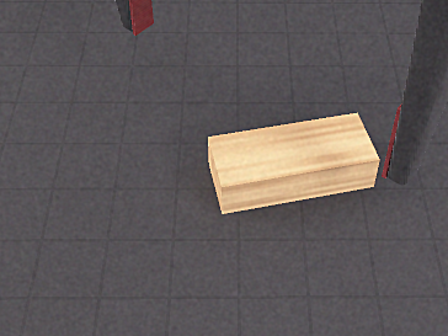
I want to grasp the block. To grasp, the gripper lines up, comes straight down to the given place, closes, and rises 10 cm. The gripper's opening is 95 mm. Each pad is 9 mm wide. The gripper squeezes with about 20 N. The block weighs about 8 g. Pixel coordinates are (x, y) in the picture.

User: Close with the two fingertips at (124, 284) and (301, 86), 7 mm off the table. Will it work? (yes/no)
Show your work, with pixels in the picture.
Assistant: Way in: clear.
The fingers overlap it by 6 mm from their tips.
They meet a corner or a slope.
That's too steep for friction to hold.
Answer: no
